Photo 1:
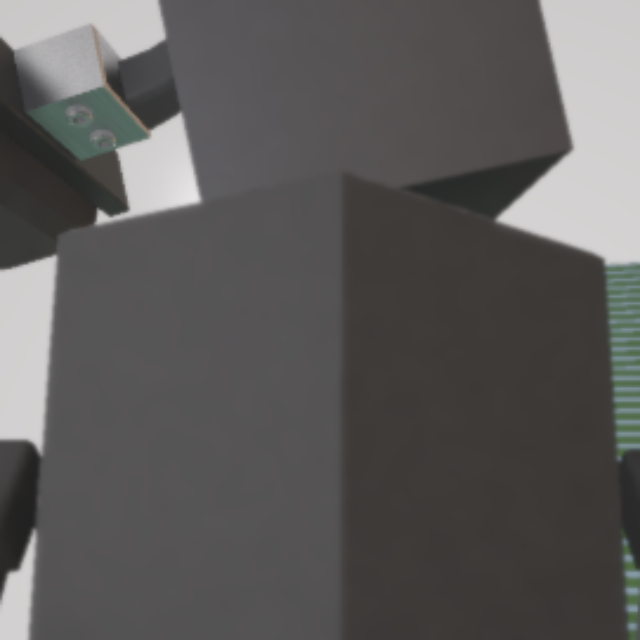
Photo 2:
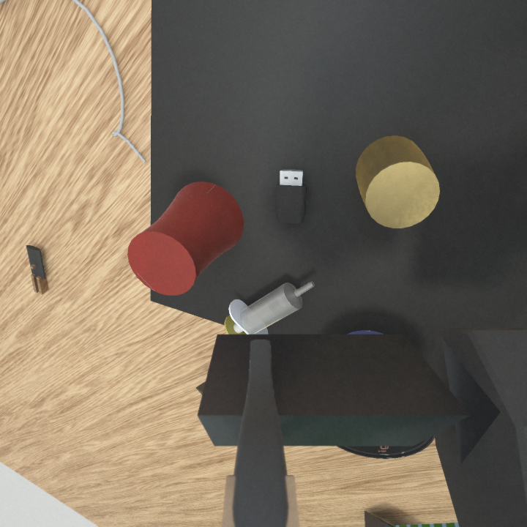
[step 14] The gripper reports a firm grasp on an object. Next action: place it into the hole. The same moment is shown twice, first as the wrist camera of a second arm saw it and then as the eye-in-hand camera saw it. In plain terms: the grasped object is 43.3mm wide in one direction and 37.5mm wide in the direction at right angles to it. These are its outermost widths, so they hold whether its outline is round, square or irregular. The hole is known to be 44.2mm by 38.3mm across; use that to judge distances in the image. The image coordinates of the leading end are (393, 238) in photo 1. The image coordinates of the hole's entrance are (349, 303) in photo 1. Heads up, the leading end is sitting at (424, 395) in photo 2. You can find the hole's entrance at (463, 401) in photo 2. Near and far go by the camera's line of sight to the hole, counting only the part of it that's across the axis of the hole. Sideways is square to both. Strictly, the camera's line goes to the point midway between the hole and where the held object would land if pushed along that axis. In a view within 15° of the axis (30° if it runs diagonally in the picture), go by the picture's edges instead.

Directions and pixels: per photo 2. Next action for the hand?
Swing the object's back end 2° up in the image and 13° away from the camera, pivoting on its leading end. Turn it 7° counterclockwise, as seen from its back end. Shift the object 1.4 mm down in the image and 6.1 mm towards the camera. Then push it straight in.
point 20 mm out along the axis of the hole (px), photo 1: (349, 160)
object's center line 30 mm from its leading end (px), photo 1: (346, 24)
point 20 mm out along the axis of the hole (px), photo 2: (400, 398)
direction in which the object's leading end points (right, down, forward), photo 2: [1.00, 0.00, 0.00]
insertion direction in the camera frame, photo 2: [0.97, -0.05, -0.23]
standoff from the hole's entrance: 10.6 mm
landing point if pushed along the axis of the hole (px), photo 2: (456, 396)
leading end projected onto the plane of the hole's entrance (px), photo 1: (394, 313)
